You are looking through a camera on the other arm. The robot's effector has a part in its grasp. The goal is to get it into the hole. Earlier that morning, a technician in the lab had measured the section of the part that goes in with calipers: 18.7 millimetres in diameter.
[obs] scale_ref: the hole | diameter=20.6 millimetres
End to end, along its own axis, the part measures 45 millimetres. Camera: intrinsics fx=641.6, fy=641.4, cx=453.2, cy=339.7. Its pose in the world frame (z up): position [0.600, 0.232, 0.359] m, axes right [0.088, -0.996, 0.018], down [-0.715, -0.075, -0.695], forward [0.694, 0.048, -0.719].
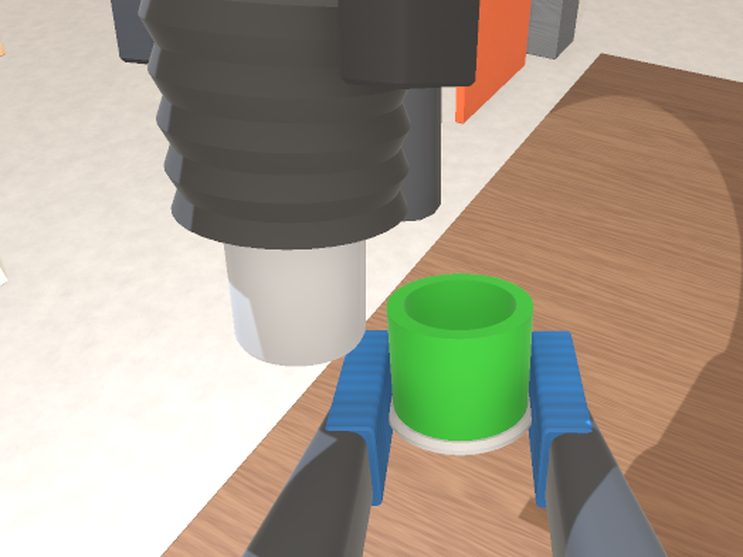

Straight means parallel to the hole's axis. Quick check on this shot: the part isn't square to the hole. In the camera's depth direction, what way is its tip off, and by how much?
Away from the camera, 3°

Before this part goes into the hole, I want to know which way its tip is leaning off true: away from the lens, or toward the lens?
Away from the lens

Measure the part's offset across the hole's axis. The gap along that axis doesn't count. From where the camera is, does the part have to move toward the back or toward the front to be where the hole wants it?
back

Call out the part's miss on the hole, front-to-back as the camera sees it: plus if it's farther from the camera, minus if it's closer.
-18.9 mm

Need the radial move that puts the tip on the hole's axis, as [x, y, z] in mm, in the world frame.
[23.0, -21.7, -5.5]

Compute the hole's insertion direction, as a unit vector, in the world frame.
[-0.28, -0.05, -0.96]

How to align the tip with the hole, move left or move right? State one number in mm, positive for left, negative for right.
-25.9

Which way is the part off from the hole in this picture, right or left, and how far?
Left, 25.9 mm

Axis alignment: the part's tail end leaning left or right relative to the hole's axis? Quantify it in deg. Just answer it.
4° right

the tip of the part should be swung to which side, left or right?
right

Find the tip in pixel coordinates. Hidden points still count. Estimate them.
[301, 332]

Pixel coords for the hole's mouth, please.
[459, 303]

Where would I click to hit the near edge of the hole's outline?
[467, 329]

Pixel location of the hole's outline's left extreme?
[403, 306]

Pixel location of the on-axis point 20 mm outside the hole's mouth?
[459, 195]

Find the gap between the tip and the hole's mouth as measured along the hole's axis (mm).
6.2

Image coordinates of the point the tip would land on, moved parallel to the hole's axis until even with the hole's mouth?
[307, 367]
